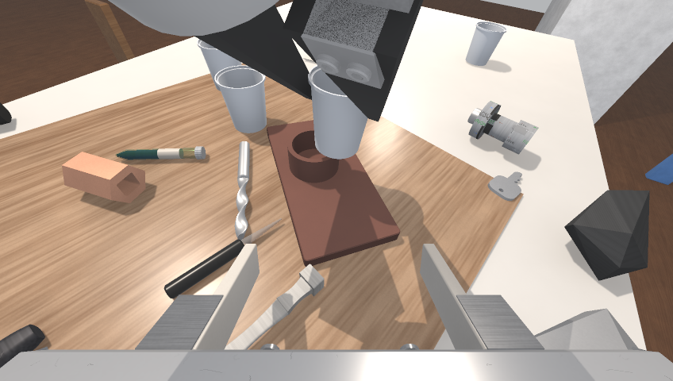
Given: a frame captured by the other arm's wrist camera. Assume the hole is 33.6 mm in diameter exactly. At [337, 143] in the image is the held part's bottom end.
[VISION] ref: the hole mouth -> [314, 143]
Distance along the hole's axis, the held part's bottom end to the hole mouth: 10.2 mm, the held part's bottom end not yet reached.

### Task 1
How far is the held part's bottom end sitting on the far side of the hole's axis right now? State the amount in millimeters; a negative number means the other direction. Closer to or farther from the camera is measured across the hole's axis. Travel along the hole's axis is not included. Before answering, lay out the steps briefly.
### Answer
Tip at [337, 143], hole at [314, 143]
Gap along the axis ≈ 10.2 mm
Pushed straight in, it lands at [336, 154]
Its miss has a component of 9.7 px to the near side
Scale that way ≈ 0.87 px/mm
Offset = 9.7 / 0.87 = 11.1 mm
Answer: -11.1
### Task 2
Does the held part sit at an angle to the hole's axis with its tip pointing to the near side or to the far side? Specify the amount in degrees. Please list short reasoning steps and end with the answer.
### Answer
If it were straight, the held part would be seen about 50° from end-on
It's seen about 51° from end-on
Its upper end leans 51 - 50 = 1° to the far side, so its tip points to the near side
Answer: Near side, 1°
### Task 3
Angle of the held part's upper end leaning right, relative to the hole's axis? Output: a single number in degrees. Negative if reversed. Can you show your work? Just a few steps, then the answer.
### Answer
Tip at [337, 143]
30 mm back along its center line: [341, 107]
If it were straight, that would be at [340, 107]
The difference has a component of 1.3 px right
At about 1.58 px/mm, that's 1.3 / 1.58 = 0.8 mm
Its upper end leans asin(0.8 / 30) = 2° that way, so its tip points left
Answer: 2
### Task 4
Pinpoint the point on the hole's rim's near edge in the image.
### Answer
[312, 158]
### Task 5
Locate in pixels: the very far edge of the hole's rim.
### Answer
[315, 130]
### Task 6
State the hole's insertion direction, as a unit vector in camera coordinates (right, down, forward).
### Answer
[-0.07, 0.67, 0.74]
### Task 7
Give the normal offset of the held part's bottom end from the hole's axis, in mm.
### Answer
20.3 mm
